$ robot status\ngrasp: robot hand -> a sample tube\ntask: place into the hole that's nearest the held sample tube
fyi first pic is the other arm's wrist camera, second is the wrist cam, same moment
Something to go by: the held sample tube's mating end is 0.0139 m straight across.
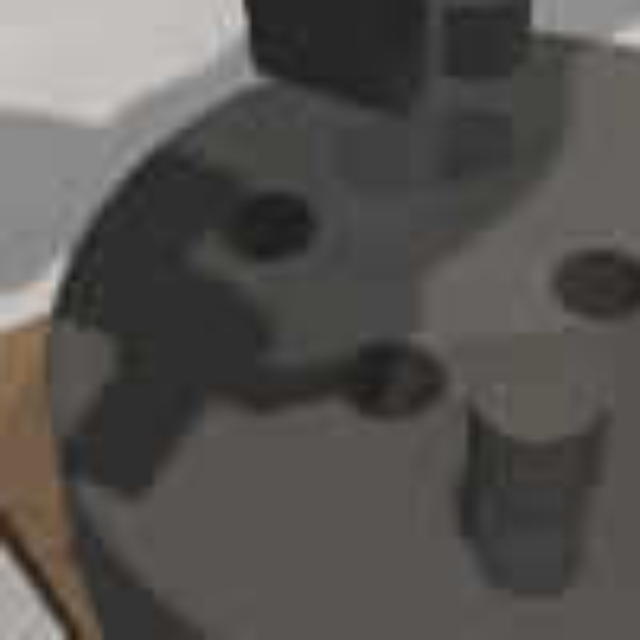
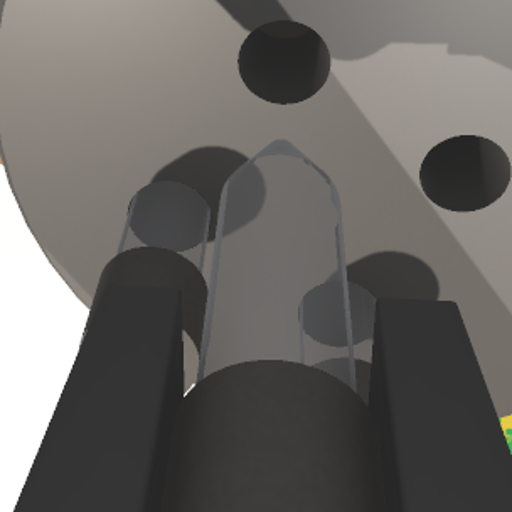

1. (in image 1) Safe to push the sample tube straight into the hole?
Yes. It's lined up and straight, so push it straight in.
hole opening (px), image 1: (391, 380)
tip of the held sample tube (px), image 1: (386, 244)
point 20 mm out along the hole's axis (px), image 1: (389, 279)
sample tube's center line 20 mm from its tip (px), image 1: (383, 128)
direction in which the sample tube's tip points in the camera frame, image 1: [-0.07, 0.66, 0.75]
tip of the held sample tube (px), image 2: (281, 150)
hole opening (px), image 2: (284, 63)
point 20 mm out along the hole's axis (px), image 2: (282, 126)
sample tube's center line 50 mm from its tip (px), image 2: (273, 492)
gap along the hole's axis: 26.6 mm
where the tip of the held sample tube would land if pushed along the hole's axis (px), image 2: (283, 61)
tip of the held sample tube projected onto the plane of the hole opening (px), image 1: (389, 381)
